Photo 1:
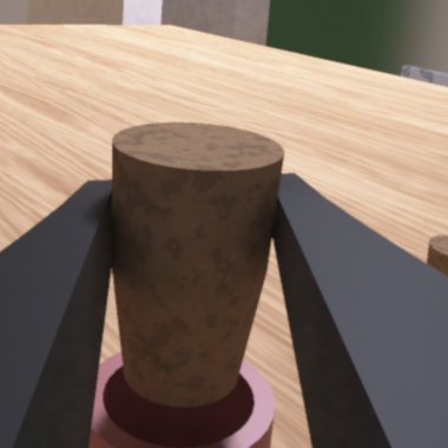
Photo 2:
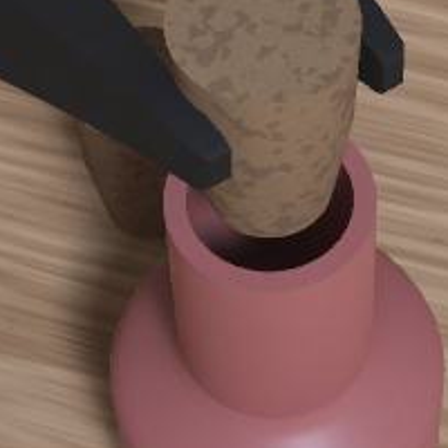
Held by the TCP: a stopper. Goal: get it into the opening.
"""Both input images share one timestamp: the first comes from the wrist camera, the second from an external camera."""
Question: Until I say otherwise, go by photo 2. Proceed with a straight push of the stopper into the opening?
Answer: Yes. It's lined up and straight, so guide it straight in.
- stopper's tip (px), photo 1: (181, 370)
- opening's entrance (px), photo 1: (179, 394)
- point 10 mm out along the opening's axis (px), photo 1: (183, 336)
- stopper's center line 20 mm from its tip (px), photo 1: (190, 250)
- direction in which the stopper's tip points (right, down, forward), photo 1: [-0.08, 0.97, 0.21]
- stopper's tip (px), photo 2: (269, 182)
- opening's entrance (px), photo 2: (269, 198)
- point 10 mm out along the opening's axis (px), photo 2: (268, 158)
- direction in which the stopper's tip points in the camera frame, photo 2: [0.03, 0.65, 0.76]
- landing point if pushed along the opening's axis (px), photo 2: (270, 198)
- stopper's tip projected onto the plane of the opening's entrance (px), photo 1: (179, 394)
